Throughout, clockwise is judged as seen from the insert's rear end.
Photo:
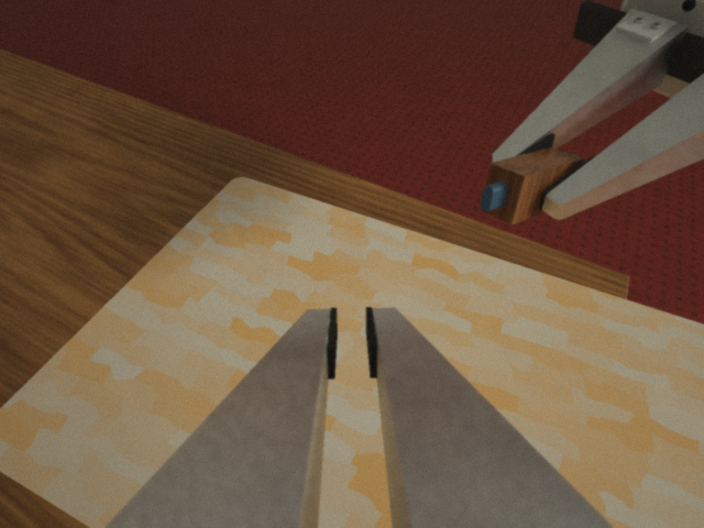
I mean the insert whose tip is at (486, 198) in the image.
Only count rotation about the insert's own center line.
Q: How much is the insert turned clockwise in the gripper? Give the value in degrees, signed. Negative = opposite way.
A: 12
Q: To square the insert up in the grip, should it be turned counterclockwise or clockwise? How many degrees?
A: Counterclockwise, 12°
